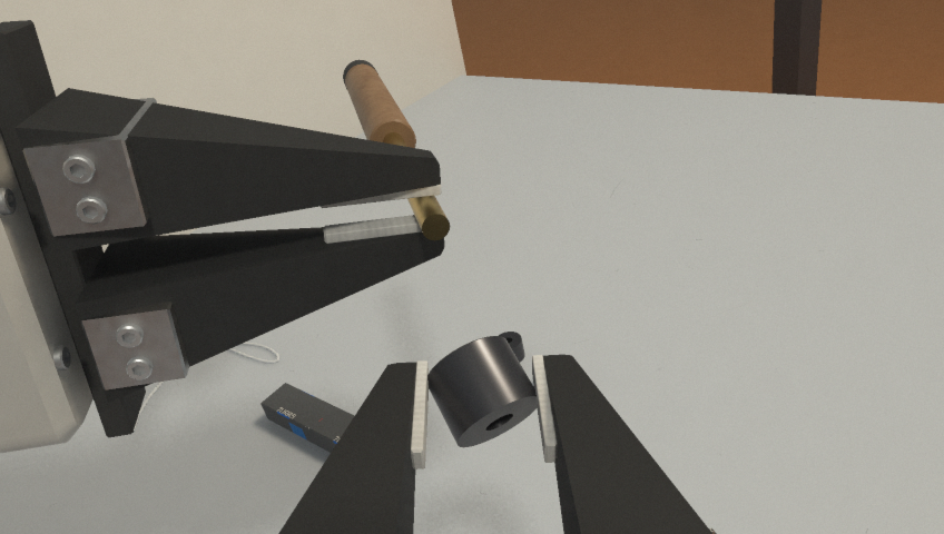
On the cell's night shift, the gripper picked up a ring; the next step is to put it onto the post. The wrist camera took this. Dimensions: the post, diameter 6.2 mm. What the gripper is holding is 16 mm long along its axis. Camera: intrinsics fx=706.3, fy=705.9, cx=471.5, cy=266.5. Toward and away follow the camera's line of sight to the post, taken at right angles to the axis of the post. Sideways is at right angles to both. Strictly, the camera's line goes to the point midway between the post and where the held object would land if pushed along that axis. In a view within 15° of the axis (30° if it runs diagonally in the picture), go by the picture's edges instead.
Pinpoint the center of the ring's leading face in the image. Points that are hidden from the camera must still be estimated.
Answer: (466, 361)

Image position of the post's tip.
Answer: (435, 227)

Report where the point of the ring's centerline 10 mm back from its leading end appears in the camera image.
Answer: (486, 399)

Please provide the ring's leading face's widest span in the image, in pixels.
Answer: 91

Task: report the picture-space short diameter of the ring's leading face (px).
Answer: 31

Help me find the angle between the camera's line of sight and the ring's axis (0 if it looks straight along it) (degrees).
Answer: 70.2

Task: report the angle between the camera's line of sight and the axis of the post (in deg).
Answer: 25.3

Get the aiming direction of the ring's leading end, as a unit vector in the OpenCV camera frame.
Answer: [-0.46, -0.77, 0.44]

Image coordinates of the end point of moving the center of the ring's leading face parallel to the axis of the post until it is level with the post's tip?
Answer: (460, 346)

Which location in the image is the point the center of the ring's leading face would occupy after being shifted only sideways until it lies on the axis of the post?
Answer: (442, 239)

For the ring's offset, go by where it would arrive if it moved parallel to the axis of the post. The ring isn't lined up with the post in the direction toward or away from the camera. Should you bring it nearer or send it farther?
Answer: Nearer

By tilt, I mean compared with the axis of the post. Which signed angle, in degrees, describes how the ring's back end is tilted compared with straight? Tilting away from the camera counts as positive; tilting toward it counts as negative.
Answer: +34.0°

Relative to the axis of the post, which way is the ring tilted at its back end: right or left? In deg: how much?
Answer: 4.5° right

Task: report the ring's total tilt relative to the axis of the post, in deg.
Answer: 34.3
